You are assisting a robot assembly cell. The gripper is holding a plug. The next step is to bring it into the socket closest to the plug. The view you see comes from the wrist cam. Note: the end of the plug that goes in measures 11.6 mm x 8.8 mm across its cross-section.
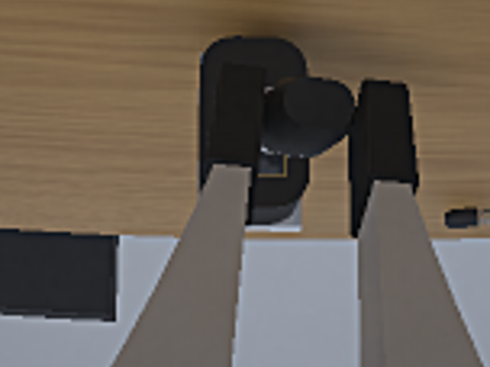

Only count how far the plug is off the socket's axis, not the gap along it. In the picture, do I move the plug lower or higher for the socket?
Move it higher in the picture.

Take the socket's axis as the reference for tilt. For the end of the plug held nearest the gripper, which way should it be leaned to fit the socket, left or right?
left

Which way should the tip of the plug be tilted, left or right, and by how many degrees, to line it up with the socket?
Right, 7 degrees

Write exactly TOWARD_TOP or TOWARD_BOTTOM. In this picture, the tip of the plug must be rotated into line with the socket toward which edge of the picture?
TOWARD_BOTTOM

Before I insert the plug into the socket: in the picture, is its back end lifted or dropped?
Dropped

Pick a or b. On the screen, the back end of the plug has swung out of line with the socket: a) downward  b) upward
a
